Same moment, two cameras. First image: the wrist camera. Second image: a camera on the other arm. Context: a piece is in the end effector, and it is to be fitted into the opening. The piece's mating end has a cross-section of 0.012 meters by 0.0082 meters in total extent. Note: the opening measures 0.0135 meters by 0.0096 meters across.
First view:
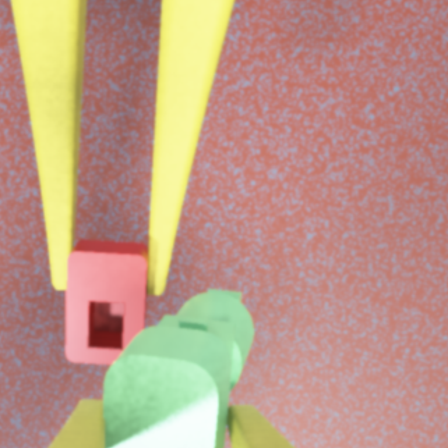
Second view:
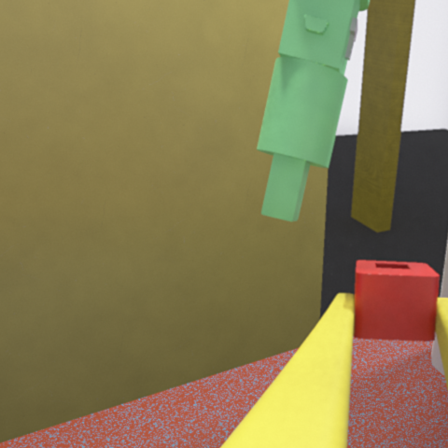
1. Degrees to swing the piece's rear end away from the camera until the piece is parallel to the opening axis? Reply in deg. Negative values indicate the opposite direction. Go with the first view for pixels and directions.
-0.9

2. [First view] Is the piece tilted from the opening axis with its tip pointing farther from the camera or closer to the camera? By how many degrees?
closer, 0.9 deg

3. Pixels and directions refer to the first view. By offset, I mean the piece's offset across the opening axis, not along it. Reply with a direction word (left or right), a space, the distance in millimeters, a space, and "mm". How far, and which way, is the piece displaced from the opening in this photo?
right 30.9 mm

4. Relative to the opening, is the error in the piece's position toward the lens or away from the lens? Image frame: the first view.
Toward the lens

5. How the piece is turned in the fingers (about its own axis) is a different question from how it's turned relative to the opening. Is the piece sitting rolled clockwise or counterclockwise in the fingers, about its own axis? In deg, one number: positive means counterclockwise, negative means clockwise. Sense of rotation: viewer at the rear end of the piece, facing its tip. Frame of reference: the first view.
0.1

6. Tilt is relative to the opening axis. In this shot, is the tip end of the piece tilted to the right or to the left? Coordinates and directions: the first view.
It's tilted to the right.

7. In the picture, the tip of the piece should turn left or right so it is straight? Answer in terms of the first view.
left
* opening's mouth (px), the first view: x=105, y=325
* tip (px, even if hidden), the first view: x=223, y=312
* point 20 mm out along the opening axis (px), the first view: x=98, y=349
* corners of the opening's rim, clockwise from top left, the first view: x=89, y=301, x=124, y=303, x=122, y=349, x=88, y=347
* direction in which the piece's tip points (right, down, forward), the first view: [0.24, -0.36, 0.90]
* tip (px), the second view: x=280, y=217
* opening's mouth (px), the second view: x=392, y=265
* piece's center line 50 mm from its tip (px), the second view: x=321, y=27
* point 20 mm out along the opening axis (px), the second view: x=396, y=196
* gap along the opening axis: 12.5 mm
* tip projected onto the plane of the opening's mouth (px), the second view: x=278, y=264
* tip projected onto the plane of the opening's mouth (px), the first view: x=221, y=299

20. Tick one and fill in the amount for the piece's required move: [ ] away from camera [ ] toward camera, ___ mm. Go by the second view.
Away from camera, 8.1 mm

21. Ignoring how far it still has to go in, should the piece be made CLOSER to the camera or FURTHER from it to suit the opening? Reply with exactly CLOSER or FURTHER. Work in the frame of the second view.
FURTHER

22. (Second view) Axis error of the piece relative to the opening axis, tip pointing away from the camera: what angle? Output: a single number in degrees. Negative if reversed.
-0.1
